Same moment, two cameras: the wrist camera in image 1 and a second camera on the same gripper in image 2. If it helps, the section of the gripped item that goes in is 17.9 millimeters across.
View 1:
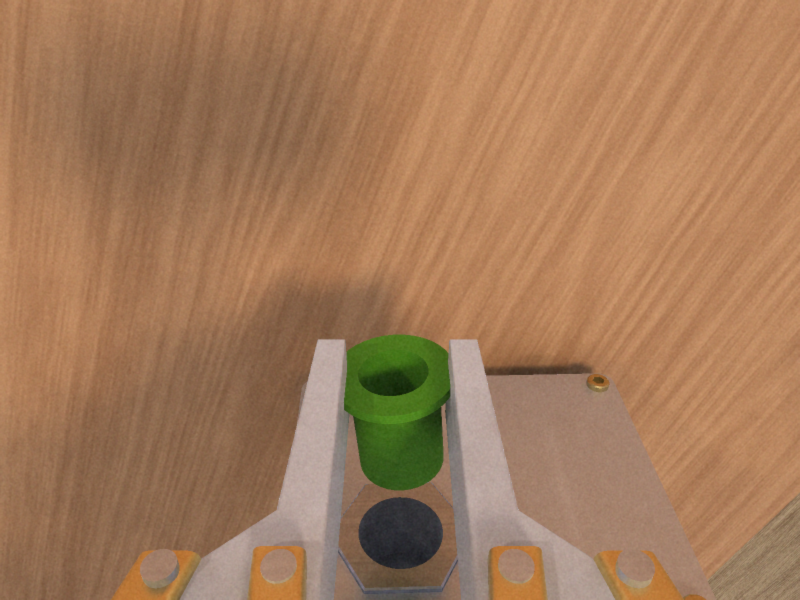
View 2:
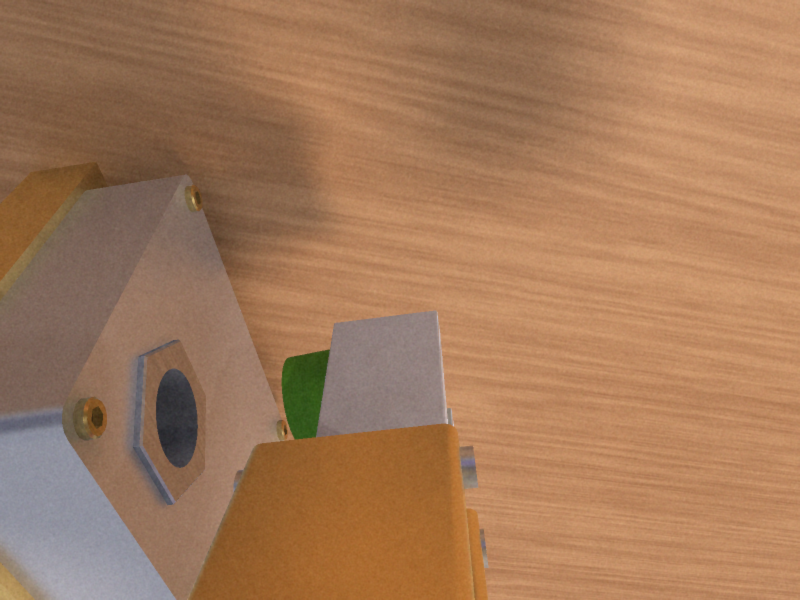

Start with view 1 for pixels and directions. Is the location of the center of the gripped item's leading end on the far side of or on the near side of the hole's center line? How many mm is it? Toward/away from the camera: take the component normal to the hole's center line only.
0.3 mm to the far side
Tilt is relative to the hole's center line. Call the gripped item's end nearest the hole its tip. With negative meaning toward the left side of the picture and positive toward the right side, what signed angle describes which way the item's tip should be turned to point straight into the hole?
-4.2°
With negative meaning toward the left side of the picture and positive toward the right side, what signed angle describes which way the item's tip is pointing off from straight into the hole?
+4.2°
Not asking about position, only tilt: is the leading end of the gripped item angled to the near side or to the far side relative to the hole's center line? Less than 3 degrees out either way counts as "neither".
neither
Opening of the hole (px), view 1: [400, 531]
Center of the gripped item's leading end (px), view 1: [401, 457]
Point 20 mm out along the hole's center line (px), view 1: [400, 472]
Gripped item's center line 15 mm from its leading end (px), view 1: [396, 405]
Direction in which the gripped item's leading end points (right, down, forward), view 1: [0.07, 0.83, 0.55]
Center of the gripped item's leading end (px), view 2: [297, 401]
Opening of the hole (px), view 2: [178, 417]
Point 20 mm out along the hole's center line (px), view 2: [274, 404]
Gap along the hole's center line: 24.5 mm
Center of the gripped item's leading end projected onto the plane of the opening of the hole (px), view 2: [179, 417]
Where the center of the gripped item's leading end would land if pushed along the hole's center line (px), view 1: [401, 530]
